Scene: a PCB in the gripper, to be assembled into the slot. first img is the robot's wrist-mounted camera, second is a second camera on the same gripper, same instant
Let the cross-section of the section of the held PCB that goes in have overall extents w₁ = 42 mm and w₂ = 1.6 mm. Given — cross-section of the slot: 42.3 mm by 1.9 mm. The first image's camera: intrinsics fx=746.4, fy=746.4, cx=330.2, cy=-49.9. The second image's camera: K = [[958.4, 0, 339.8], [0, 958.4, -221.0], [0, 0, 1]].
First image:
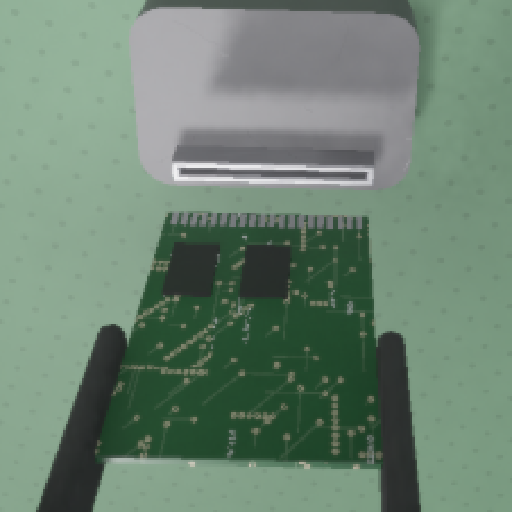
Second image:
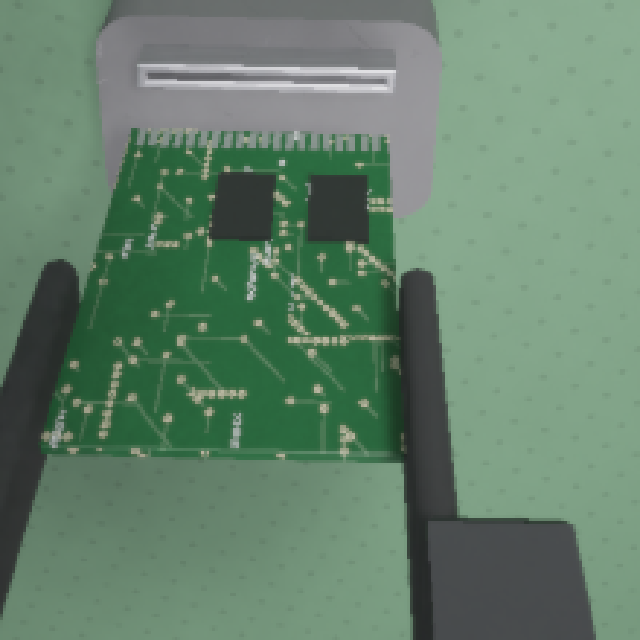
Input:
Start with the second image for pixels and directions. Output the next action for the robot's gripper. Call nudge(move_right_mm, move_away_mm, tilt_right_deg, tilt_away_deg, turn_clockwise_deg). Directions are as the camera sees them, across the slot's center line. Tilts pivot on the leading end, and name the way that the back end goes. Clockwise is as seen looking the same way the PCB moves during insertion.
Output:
nudge(0.0, 0.0, 0, 0, 0)
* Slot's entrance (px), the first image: (273, 174)
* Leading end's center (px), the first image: (268, 216)
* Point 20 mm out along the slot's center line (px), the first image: (265, 239)
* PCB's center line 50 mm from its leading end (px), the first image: (239, 455)
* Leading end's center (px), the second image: (260, 134)
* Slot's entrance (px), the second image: (266, 80)
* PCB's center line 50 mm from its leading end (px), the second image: (223, 445)
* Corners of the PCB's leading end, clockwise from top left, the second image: (133, 127), (386, 134), (386, 141), (133, 135)
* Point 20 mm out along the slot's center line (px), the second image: (256, 165)
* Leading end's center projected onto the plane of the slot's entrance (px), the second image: (266, 80)
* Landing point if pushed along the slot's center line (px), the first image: (273, 174)
